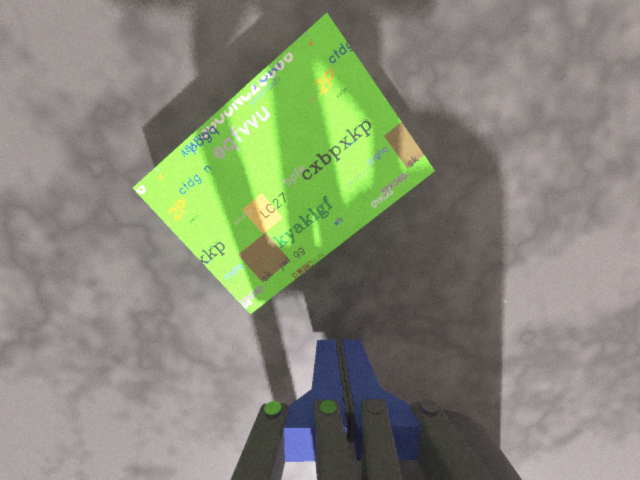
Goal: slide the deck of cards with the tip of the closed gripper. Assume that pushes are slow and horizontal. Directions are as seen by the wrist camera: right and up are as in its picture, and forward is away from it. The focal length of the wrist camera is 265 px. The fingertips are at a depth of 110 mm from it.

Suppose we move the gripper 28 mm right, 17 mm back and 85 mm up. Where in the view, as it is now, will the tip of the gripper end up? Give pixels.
[421, 131]

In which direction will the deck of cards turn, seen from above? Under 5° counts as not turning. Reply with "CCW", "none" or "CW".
CCW
